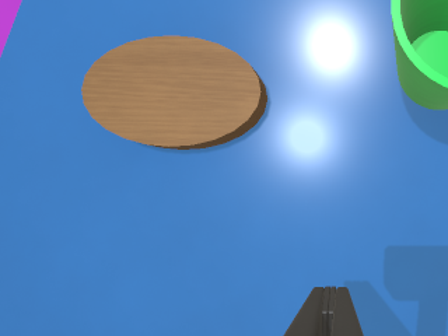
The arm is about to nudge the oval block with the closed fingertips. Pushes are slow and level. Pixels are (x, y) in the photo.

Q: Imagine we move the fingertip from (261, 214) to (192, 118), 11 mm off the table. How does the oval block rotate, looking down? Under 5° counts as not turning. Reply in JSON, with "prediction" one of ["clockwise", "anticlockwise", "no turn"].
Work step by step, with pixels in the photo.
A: In the photo, it goes mostly up.
The center of mass is at (177, 94).
The push's line passes through the center of mass.
Pushing up, through the center of mass, slides it with almost no turn.
Answer: {"prediction": "no turn"}
